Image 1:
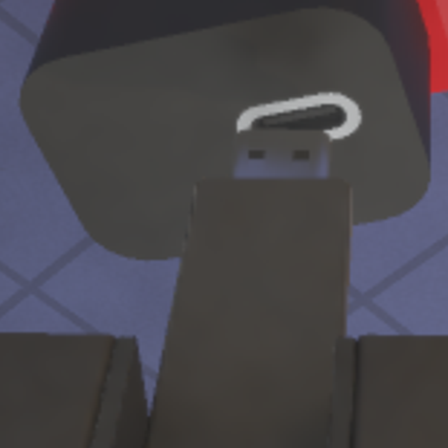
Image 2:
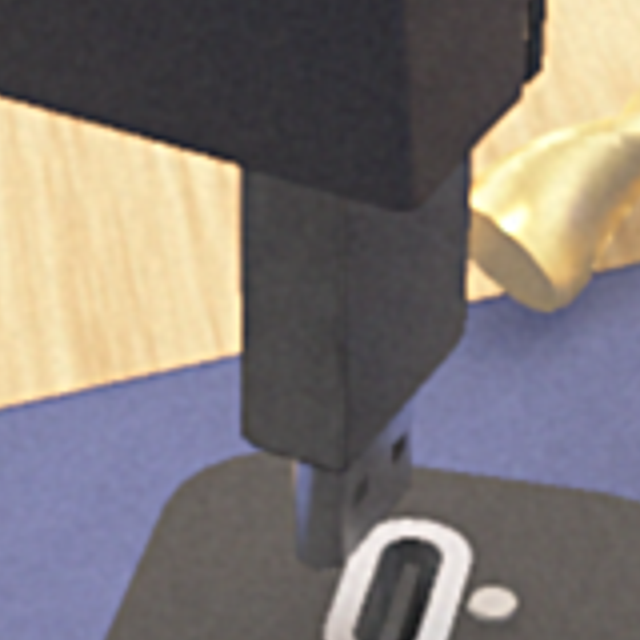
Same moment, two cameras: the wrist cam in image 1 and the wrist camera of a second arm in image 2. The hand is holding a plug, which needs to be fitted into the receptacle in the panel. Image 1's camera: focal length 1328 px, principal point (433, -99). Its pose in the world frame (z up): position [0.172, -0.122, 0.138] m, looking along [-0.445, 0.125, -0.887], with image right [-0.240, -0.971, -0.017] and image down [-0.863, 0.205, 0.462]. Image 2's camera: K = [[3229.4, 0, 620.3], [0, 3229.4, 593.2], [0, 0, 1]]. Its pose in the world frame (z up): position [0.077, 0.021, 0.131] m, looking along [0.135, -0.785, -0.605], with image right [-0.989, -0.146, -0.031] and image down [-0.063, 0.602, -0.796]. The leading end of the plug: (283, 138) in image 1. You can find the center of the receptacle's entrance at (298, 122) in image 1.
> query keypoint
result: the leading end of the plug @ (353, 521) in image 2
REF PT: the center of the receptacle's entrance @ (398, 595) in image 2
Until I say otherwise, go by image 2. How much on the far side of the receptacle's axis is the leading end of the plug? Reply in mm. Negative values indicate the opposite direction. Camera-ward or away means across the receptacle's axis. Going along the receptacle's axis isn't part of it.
0.0

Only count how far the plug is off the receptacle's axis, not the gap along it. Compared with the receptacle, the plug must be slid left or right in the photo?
Right

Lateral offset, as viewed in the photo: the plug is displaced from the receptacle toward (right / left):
Left

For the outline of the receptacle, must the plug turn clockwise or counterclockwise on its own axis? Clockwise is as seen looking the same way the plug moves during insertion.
counterclockwise

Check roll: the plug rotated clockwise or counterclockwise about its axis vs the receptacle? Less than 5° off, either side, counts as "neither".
clockwise
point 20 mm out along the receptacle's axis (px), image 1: (278, 303)
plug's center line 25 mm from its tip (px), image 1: (251, 390)
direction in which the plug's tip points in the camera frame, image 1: [-0.01, -0.55, 0.84]
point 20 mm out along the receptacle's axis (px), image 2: (410, 213)
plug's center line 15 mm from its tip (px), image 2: (359, 231)
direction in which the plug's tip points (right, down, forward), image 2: [-0.07, 0.79, 0.62]
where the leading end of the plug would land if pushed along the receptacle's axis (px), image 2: (352, 594)
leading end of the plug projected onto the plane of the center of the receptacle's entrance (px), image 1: (287, 105)

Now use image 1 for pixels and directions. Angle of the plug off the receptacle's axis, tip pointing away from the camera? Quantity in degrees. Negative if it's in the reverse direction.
0
